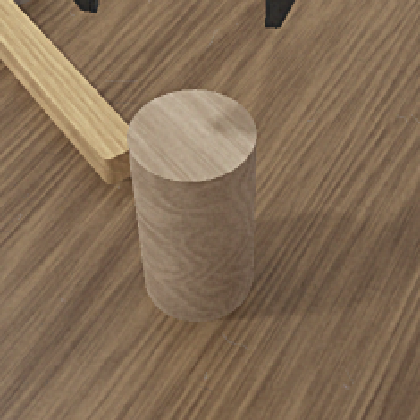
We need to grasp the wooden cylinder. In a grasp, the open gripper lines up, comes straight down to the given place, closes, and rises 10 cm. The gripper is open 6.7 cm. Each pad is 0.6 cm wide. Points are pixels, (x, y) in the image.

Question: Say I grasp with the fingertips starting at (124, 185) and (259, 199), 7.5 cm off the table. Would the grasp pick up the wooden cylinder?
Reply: Yes
